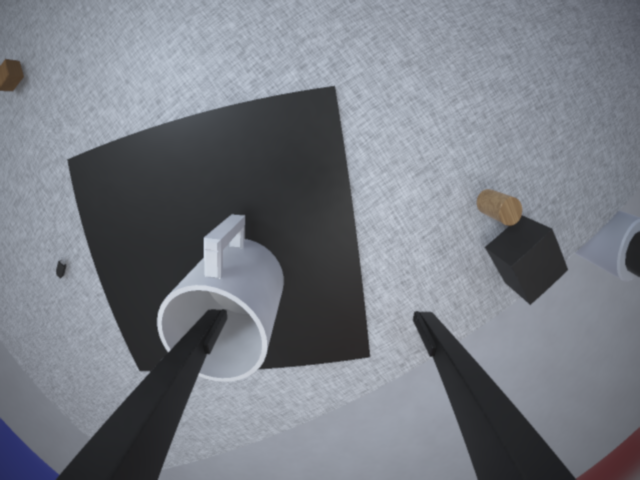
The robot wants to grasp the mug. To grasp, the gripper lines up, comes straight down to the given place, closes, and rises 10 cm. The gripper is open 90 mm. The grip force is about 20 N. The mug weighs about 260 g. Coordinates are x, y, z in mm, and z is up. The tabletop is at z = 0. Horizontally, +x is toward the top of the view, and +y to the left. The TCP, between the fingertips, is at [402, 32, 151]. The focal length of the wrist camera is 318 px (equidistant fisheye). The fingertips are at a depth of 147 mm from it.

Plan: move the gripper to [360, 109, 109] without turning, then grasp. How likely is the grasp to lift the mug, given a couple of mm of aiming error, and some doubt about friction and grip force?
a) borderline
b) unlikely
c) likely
b
